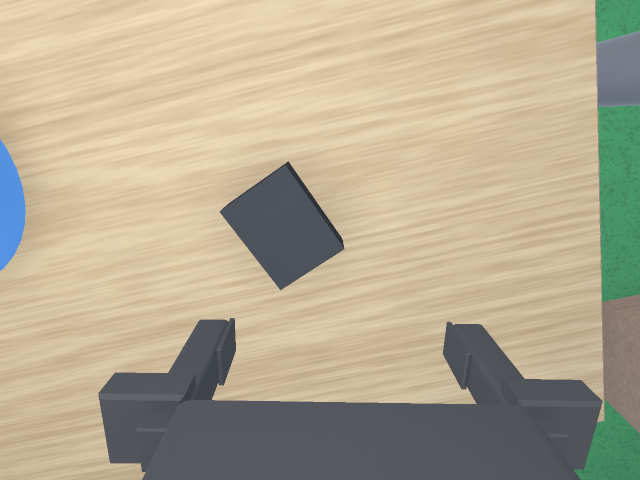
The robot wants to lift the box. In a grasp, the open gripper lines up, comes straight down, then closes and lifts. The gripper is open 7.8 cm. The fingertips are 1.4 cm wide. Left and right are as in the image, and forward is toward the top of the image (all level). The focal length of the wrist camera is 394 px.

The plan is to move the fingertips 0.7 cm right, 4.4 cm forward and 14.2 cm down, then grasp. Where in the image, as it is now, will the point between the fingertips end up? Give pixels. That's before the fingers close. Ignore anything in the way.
(340, 169)

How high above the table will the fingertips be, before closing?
1.4 cm

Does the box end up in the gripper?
No.
